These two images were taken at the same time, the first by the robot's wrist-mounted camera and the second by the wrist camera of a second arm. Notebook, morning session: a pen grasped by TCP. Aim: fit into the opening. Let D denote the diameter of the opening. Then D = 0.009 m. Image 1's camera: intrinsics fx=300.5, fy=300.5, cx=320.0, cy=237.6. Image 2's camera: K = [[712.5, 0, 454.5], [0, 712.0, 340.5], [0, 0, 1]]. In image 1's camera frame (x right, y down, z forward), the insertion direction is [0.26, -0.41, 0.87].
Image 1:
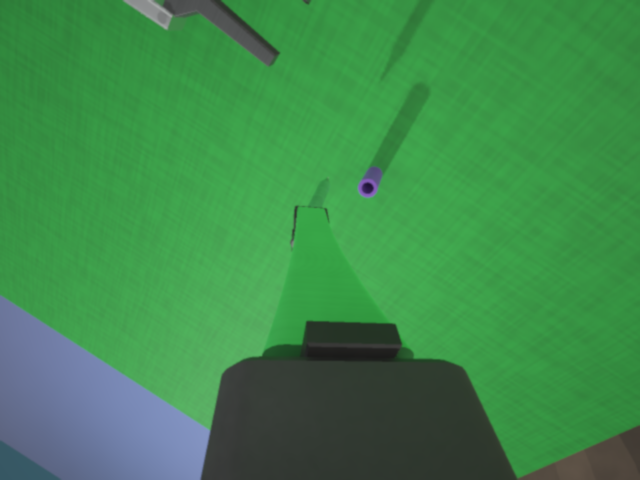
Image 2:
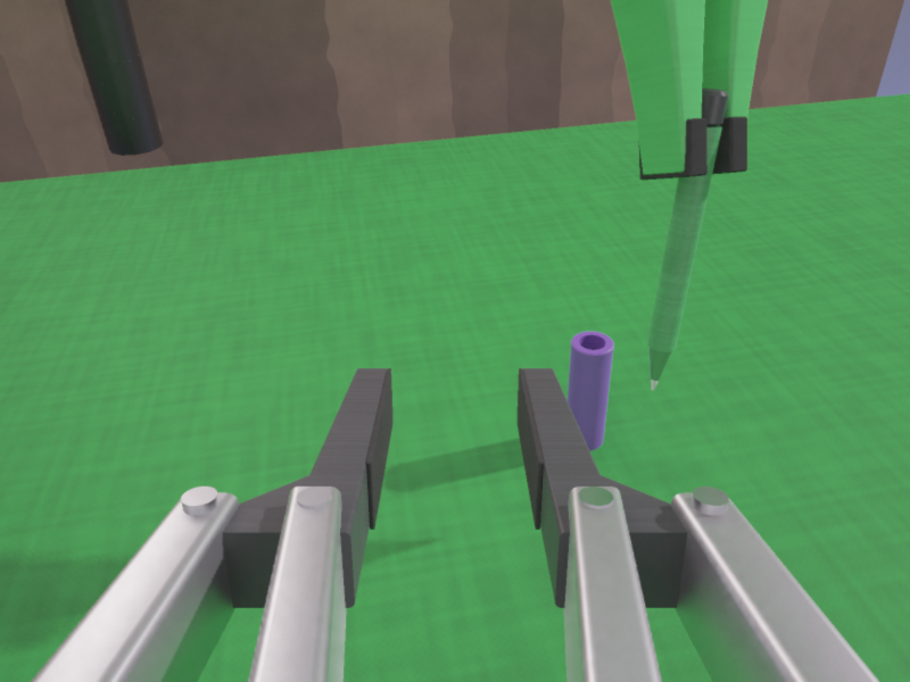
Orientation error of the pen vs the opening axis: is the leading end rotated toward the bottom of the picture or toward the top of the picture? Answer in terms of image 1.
Up
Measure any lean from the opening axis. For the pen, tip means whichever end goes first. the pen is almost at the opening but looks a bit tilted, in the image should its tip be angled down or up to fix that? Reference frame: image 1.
its tip should be angled down.
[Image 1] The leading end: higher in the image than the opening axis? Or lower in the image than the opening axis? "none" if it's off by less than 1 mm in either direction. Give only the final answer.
Higher
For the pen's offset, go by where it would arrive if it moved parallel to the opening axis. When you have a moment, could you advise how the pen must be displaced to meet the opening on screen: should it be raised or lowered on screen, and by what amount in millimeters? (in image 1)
Lowered, 6.3 mm
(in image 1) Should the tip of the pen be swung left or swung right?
It should be swung right.
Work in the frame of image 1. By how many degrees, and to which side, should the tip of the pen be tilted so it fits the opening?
3° to the right
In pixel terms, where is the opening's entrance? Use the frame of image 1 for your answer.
x=367, y=188
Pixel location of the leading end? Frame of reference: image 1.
x=328, y=177
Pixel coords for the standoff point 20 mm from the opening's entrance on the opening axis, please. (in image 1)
x=363, y=196
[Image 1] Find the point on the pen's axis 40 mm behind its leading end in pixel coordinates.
x=317, y=202
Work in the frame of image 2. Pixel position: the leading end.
x=652, y=389
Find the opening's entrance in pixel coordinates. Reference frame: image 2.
x=592, y=342
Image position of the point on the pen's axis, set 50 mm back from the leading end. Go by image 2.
x=683, y=232
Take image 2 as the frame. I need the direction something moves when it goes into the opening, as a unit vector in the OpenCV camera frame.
[0.04, 0.82, 0.57]
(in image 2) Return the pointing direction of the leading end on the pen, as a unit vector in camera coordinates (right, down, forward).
[-0.05, 0.90, 0.43]
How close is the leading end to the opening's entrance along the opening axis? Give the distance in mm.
0.2 mm
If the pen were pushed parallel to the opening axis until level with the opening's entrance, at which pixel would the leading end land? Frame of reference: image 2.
x=652, y=390
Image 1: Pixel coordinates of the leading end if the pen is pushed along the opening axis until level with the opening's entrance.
x=328, y=177
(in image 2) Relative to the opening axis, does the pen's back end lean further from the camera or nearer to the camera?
Further
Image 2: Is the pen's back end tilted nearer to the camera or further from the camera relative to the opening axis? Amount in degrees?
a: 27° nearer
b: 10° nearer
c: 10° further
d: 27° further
c
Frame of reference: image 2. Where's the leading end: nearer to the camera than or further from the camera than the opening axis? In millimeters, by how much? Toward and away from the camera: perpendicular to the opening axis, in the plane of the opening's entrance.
Nearer, 22.1 mm
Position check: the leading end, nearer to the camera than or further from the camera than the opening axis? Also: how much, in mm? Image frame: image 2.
Nearer, 22.1 mm
